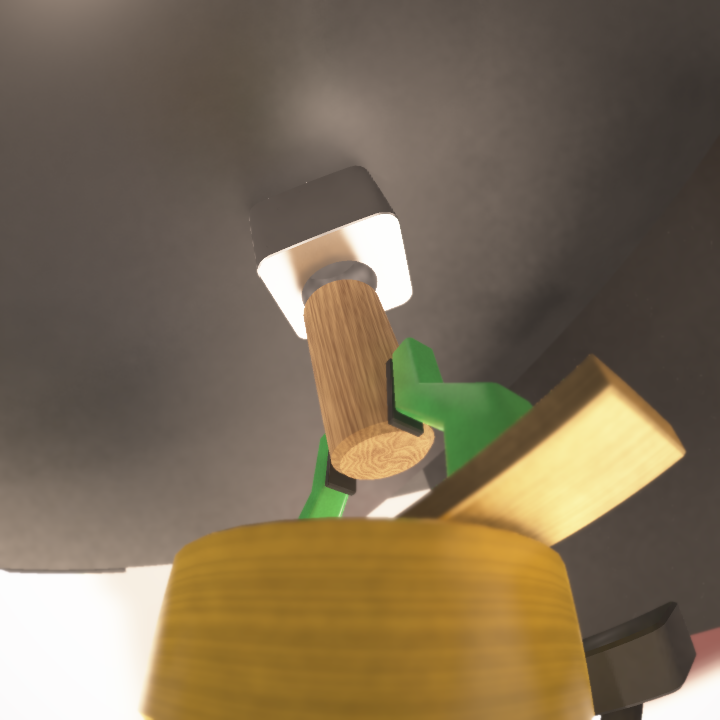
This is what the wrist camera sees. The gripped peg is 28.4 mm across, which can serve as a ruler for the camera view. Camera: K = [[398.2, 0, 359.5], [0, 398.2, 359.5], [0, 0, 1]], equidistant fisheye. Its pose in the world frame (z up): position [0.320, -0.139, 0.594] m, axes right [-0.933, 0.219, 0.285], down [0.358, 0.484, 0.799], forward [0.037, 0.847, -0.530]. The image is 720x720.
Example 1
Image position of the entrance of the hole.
(340, 290)

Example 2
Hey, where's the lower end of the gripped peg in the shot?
(341, 308)

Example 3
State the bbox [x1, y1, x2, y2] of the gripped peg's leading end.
[308, 280, 373, 333]

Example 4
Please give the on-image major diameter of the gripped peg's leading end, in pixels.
66 px

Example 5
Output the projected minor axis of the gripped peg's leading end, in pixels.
51 px

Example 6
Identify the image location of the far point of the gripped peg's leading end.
(349, 330)

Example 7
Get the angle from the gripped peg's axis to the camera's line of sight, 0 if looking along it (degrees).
40°

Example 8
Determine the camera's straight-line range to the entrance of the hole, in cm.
14.9 cm

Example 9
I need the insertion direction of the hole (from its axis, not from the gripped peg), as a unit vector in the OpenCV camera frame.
[-0.29, -0.80, 0.53]

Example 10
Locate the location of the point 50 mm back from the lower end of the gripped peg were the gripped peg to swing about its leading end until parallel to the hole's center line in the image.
(384, 430)

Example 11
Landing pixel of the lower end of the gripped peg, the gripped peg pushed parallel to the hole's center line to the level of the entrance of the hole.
(336, 295)

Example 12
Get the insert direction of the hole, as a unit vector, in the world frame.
[0.00, 0.00, -1.00]

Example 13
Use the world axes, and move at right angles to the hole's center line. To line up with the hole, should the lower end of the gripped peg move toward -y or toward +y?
-y

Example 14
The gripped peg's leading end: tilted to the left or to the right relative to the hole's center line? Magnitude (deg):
Right, 2°

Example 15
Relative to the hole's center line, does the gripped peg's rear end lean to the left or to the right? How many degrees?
Left, 2°

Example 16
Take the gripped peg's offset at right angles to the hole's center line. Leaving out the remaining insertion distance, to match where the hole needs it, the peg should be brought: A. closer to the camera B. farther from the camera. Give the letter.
A

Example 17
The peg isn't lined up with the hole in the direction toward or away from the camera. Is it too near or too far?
Too far

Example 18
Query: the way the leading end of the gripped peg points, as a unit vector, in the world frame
[-0.03, 0.17, -0.98]

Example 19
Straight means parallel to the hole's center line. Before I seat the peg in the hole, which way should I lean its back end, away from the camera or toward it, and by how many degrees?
Away from the camera, by 10 degrees.

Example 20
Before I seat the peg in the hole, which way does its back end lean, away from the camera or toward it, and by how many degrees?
Toward the camera, by 10 degrees.

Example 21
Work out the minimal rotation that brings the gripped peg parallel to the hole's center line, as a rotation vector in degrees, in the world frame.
[-10, -2, 0]

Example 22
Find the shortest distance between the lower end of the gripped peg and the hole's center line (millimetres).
2.6 mm
